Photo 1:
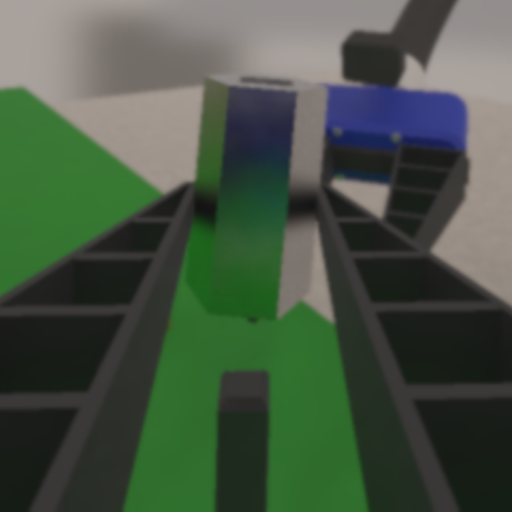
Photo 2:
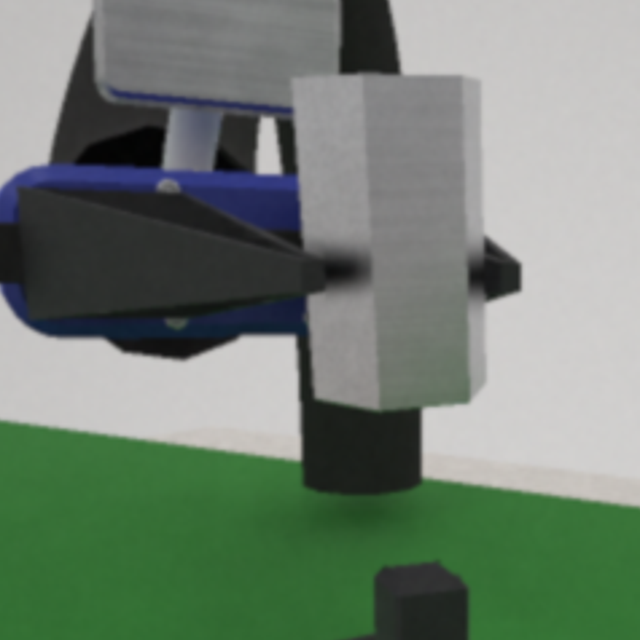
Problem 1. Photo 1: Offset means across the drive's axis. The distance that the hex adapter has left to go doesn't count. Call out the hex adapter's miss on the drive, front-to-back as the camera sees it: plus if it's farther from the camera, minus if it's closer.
-7.6 mm
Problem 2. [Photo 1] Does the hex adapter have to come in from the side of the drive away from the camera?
No
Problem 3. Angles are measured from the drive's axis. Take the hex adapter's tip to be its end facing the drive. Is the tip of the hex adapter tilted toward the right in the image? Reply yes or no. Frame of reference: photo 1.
no
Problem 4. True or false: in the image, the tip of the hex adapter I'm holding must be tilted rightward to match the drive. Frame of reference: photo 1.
True
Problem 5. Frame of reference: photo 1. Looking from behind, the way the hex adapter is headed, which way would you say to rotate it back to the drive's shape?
Counterclockwise.
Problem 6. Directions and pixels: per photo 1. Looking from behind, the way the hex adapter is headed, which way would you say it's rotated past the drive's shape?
Clockwise.
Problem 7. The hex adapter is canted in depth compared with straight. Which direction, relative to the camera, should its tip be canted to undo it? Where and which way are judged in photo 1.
Away from the camera
